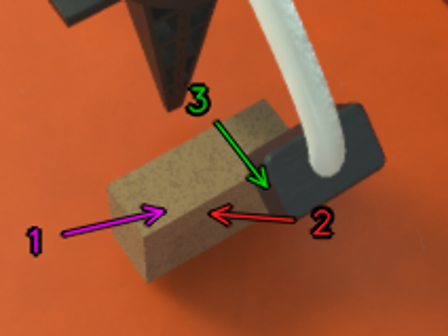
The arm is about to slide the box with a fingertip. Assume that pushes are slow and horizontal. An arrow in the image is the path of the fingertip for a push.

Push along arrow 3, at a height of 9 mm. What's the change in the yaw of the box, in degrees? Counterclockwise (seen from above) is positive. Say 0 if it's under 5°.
-30

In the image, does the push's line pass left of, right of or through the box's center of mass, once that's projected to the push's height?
Right of it

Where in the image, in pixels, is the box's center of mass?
(204, 192)

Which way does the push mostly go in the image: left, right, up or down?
down

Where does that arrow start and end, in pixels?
From (216, 122) to (266, 185)
